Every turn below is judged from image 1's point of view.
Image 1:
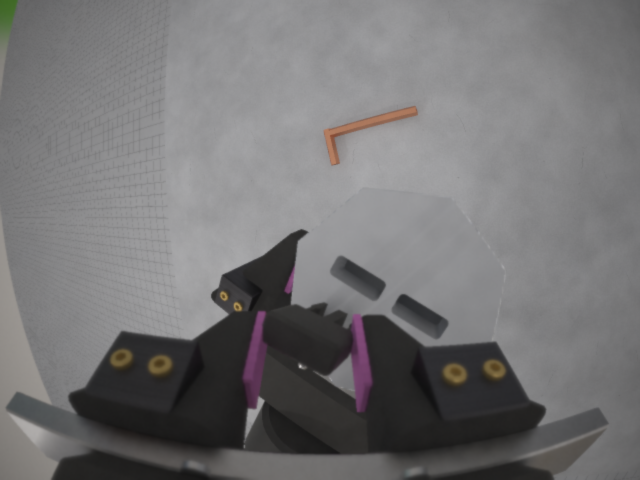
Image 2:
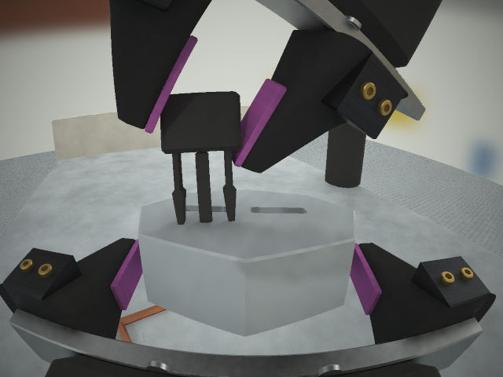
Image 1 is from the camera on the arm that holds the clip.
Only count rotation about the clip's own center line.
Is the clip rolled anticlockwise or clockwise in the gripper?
Clockwise

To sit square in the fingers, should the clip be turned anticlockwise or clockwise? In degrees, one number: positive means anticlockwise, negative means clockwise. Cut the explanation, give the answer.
20
